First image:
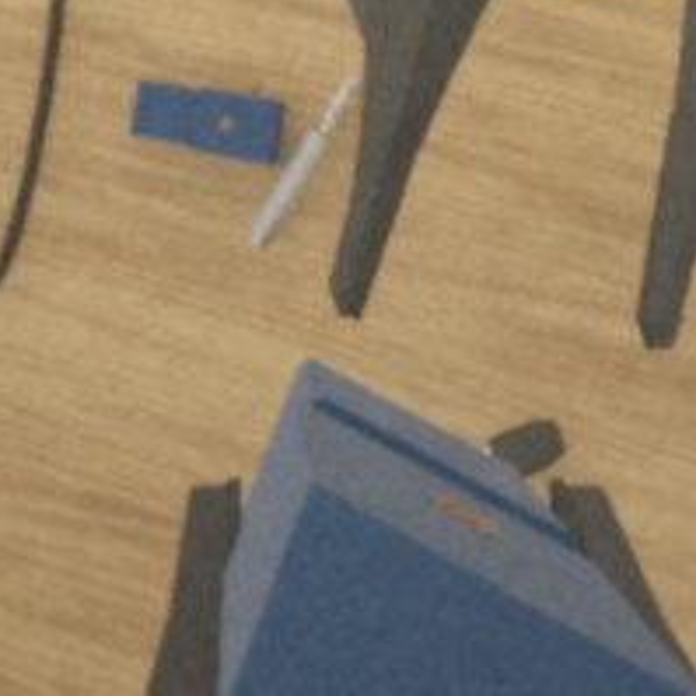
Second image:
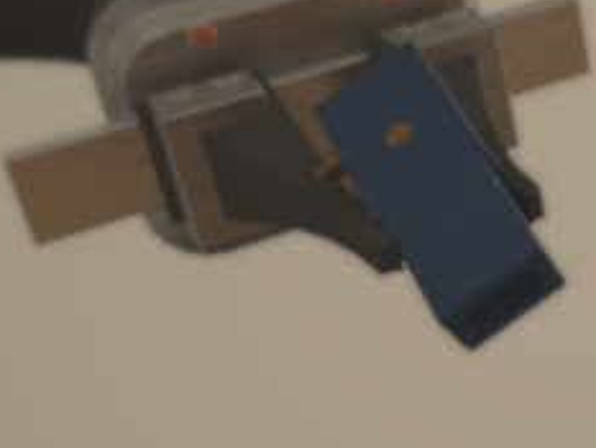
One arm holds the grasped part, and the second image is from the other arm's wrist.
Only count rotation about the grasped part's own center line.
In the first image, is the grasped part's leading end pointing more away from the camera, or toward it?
Away

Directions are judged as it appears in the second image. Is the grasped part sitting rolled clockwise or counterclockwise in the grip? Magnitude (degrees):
25° counterclockwise
